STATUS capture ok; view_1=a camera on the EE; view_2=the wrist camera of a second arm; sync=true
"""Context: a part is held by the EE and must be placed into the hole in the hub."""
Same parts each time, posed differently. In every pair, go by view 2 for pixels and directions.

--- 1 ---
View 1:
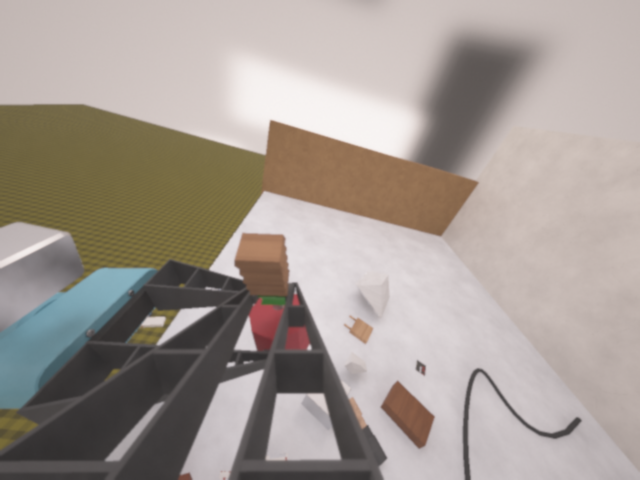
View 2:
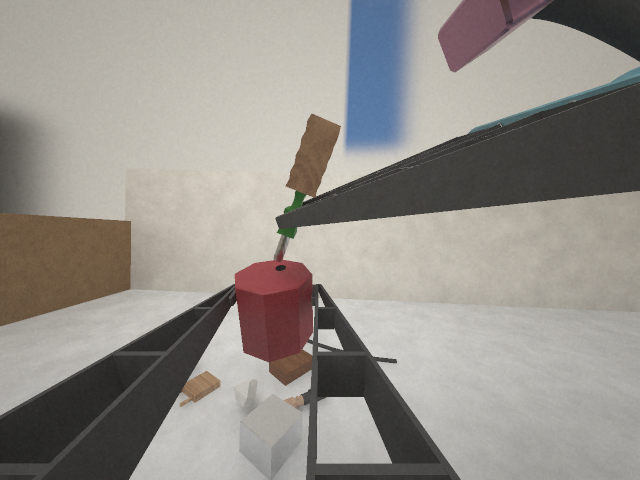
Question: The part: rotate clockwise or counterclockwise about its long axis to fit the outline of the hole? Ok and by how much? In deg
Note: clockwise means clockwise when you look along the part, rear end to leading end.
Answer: 0°

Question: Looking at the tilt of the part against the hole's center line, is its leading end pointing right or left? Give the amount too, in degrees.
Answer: Left, 21°

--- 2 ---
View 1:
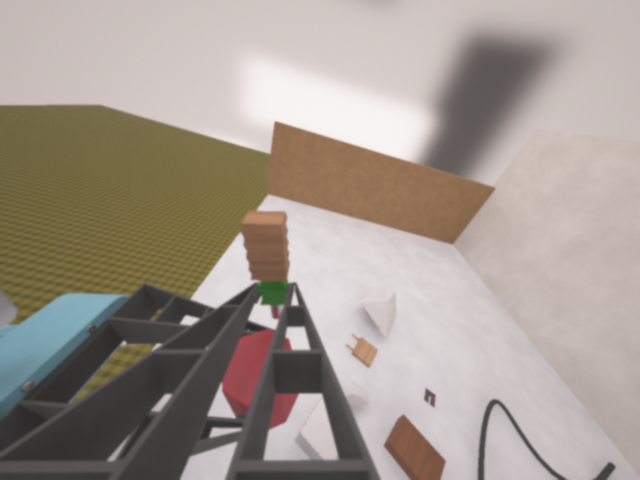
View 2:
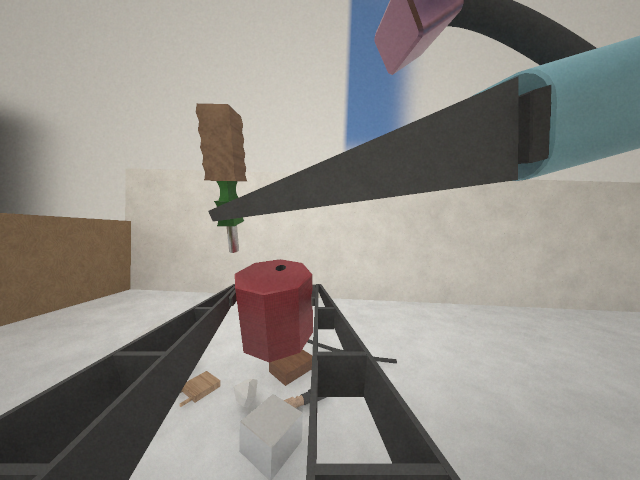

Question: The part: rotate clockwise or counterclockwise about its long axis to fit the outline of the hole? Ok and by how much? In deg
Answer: Clockwise, 2°

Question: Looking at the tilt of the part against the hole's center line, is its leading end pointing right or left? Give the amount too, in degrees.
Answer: Left, 1°

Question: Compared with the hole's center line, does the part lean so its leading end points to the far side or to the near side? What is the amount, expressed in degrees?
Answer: Near side, 1°

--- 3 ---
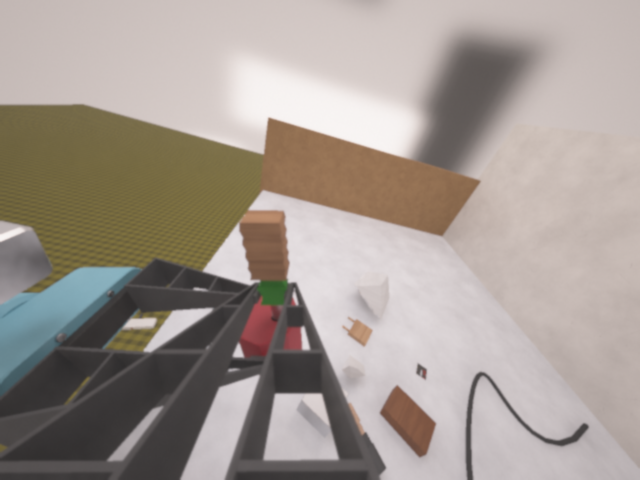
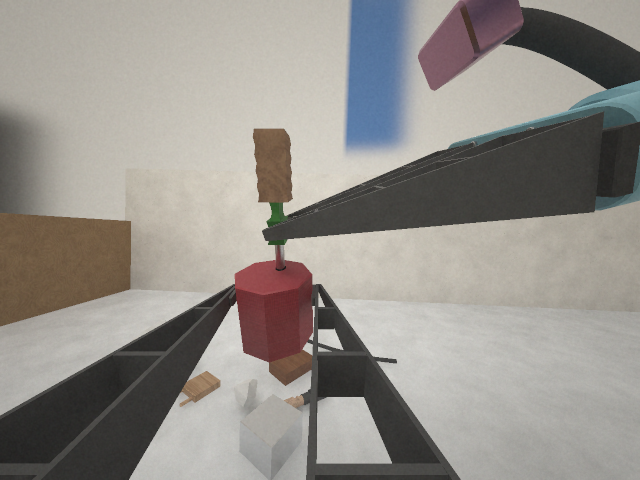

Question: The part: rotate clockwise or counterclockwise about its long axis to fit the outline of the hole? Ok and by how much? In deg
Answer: 0°

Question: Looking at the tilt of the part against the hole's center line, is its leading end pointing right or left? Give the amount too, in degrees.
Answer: 0°

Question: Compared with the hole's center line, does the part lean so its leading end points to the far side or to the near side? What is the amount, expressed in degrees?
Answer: 0°

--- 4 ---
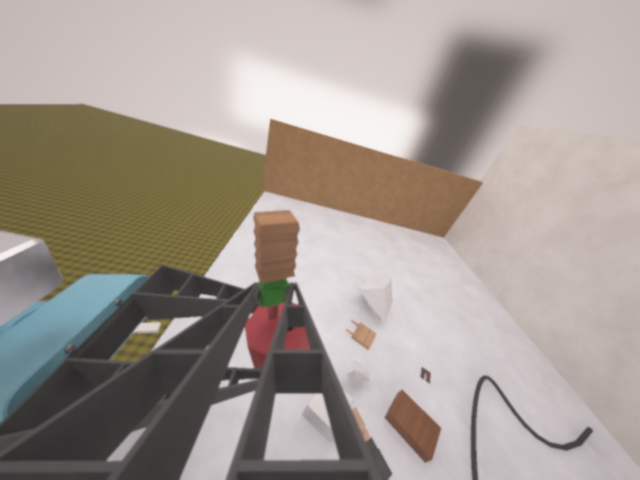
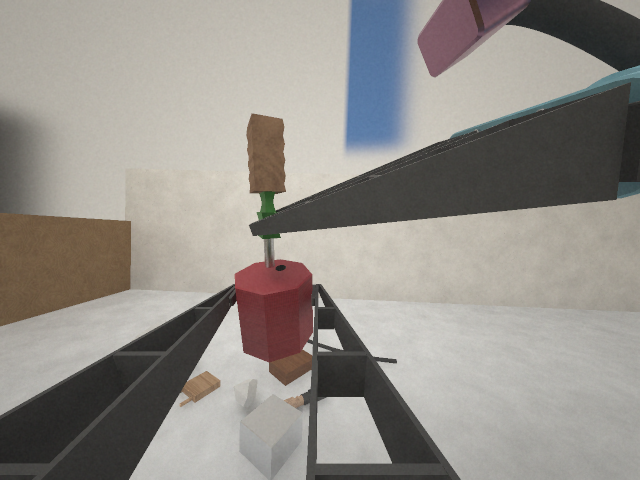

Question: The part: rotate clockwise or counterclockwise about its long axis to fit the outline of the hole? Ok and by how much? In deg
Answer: Clockwise, 25°

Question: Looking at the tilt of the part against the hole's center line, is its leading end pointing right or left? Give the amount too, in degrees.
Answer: Left, 2°

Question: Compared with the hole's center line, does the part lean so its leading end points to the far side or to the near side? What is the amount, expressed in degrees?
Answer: Near side, 8°

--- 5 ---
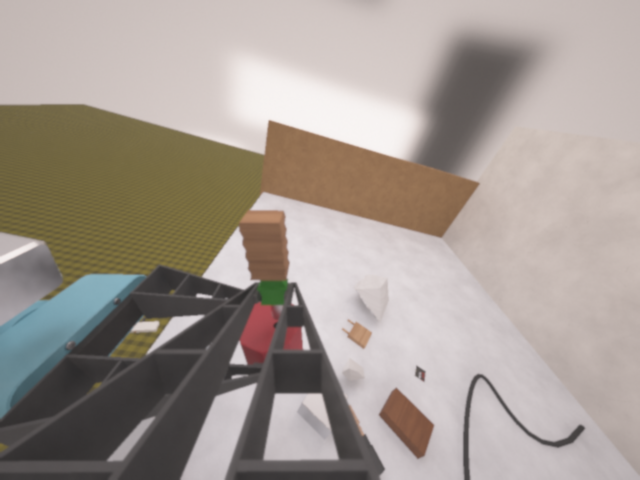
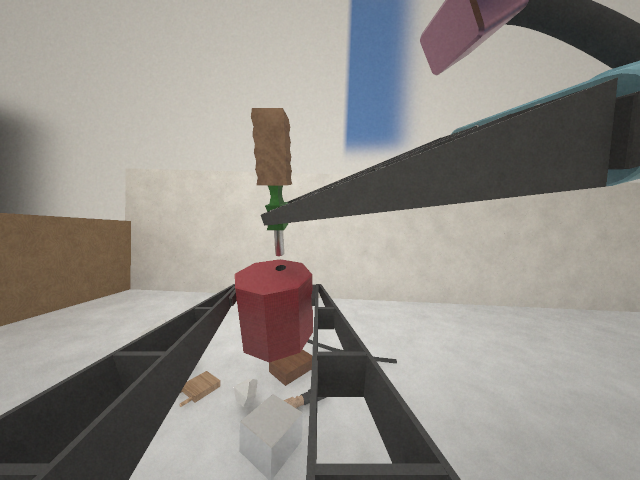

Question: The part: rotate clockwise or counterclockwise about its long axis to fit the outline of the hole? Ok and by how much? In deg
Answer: 0°

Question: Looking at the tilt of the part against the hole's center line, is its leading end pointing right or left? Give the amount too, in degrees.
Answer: 0°

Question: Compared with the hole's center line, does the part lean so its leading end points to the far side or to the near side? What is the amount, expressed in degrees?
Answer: 0°

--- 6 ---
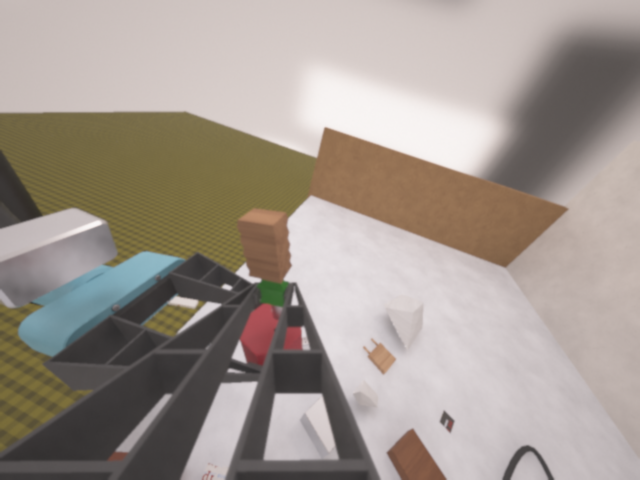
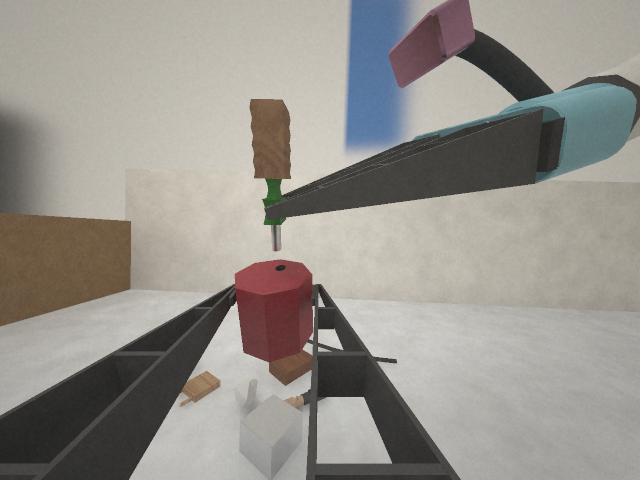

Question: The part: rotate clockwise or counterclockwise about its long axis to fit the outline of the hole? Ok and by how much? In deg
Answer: Counterclockwise, 1°

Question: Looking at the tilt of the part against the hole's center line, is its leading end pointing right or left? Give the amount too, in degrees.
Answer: Left, 1°

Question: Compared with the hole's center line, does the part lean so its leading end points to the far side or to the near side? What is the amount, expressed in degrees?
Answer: 0°
